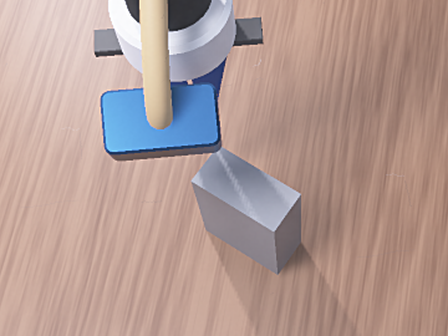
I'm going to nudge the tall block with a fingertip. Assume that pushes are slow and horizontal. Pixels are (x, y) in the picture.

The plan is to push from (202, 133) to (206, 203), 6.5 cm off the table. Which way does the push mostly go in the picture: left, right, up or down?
down

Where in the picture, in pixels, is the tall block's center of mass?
(249, 213)

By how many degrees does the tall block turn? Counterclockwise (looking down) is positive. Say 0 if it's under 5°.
21
